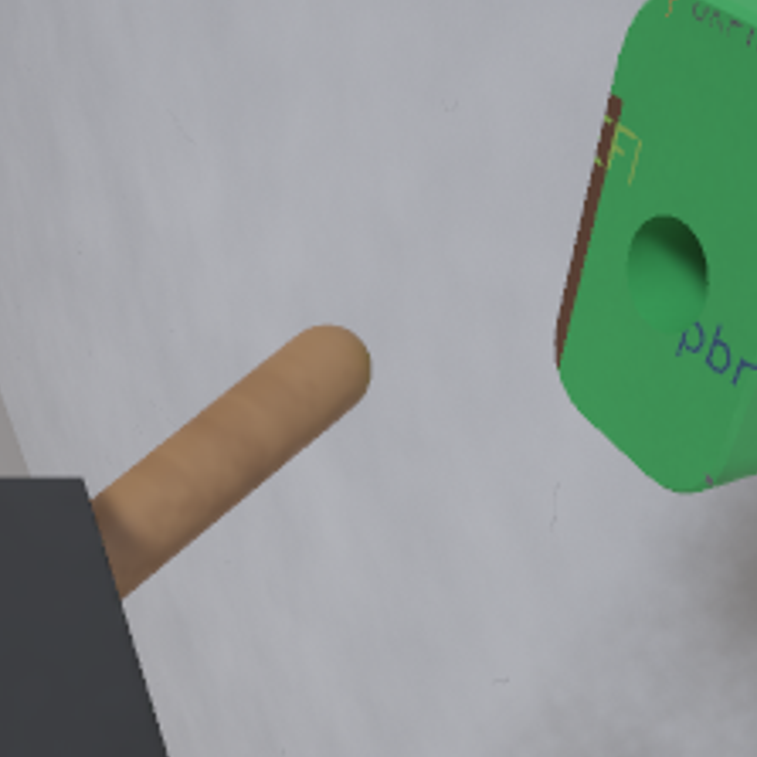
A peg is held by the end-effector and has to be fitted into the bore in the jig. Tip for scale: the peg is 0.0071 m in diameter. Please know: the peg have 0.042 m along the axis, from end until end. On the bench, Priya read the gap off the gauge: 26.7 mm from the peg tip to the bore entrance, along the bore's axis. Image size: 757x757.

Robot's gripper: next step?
Tilt the peg's rear end 20° up in the image and 11° farther from the camera, pivoting on its tip. Move the peg 1.5 mm down in the image. Then push it straight in.
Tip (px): (355, 346)
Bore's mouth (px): (665, 275)
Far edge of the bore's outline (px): (628, 286)
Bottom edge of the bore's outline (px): (677, 333)
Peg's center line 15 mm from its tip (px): (217, 459)
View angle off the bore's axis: 53°
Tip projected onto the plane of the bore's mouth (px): (663, 256)
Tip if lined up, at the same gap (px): (359, 365)
